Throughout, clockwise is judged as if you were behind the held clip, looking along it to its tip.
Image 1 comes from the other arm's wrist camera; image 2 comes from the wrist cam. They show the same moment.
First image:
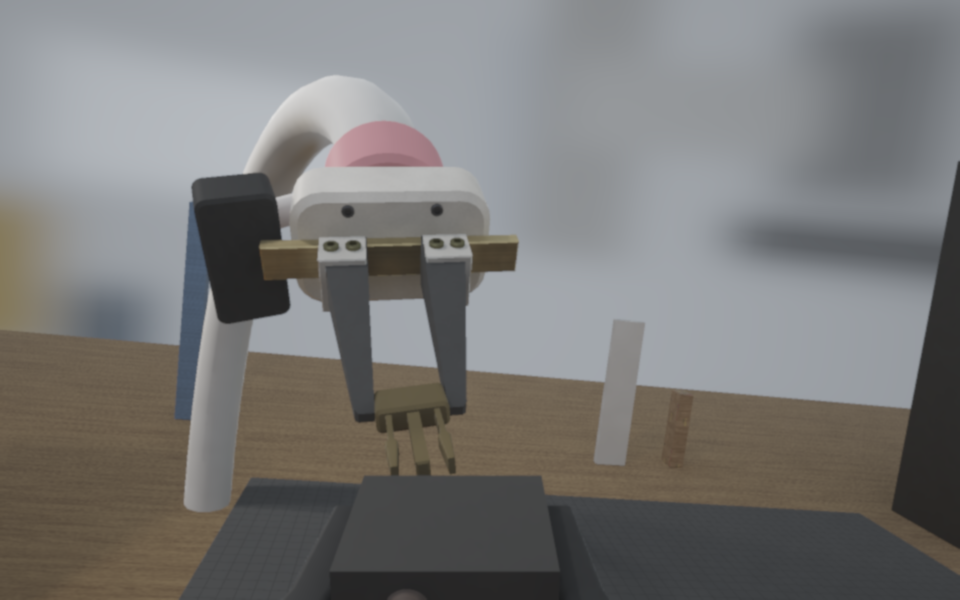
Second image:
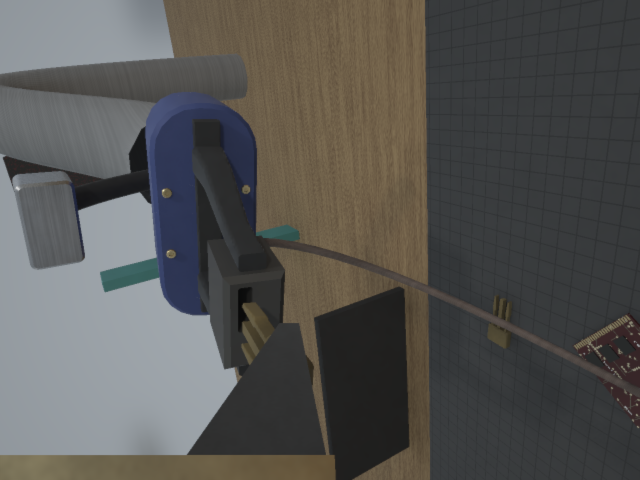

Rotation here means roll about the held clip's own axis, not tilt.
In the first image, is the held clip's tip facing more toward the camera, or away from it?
toward
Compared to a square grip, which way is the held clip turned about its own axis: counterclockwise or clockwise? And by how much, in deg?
clockwise, 4°
